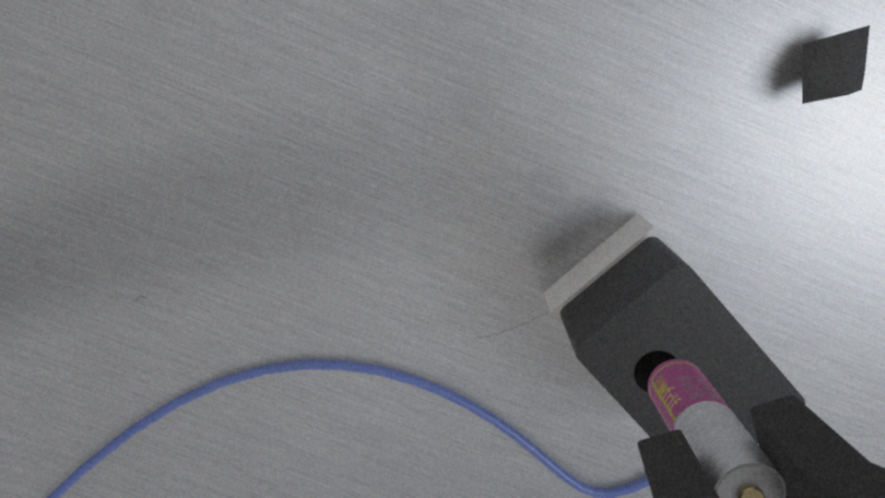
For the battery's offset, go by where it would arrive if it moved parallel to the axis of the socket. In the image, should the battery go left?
No
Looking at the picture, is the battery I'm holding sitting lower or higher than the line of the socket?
higher
